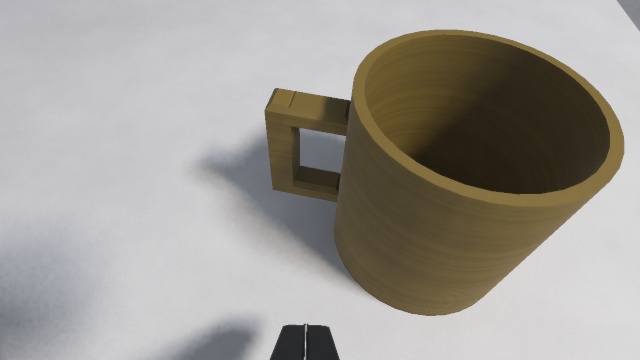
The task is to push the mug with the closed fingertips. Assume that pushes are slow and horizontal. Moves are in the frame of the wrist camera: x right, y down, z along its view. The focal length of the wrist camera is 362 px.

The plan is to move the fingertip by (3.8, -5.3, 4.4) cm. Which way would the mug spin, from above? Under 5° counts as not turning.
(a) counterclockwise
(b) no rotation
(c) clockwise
c
